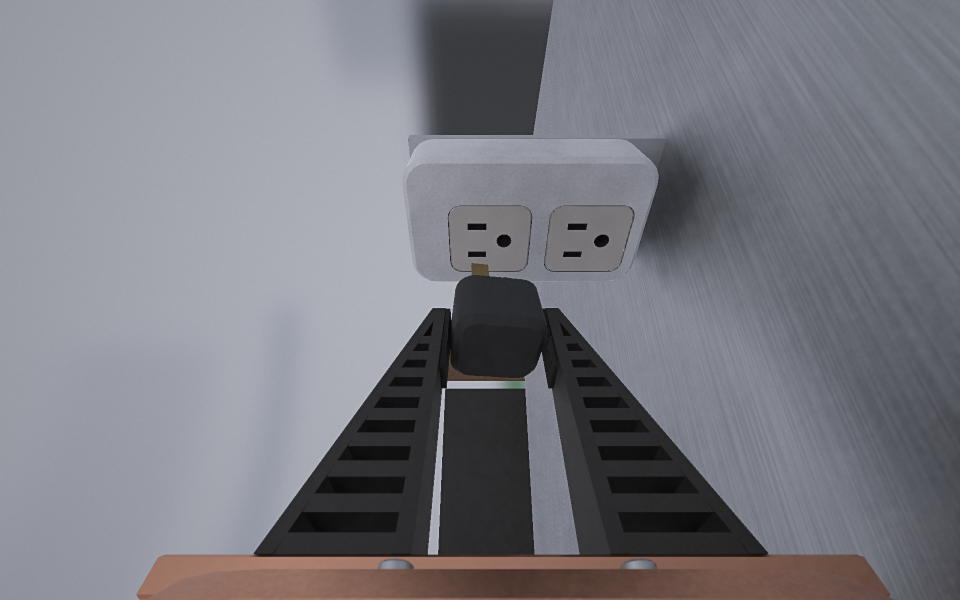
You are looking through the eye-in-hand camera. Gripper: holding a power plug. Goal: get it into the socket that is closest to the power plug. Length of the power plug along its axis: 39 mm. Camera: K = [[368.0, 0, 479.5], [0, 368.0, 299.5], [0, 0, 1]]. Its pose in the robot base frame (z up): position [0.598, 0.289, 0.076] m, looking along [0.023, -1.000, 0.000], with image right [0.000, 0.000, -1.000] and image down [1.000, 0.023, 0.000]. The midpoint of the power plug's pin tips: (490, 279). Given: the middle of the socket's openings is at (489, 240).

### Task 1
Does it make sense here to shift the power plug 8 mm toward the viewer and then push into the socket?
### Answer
No. Swing the power plug's tail end 3° to the left, pivoting on its tip. Roll it 8° anticlockwise, as seen from its tail end. Then make that move, and slide it straight in.

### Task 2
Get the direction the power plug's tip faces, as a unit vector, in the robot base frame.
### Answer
[-0.60, -0.80, 0.04]

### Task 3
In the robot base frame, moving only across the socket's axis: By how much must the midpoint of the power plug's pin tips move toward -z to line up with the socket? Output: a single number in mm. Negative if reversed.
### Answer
0

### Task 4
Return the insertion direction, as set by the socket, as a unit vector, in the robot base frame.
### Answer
[-0.60, -0.80, 0.00]

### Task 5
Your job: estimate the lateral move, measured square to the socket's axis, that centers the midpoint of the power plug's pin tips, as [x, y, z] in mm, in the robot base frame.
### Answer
[-6.7, 5.1, 0.0]
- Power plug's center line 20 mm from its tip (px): (493, 313)
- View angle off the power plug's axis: 36°
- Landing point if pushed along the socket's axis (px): (489, 258)
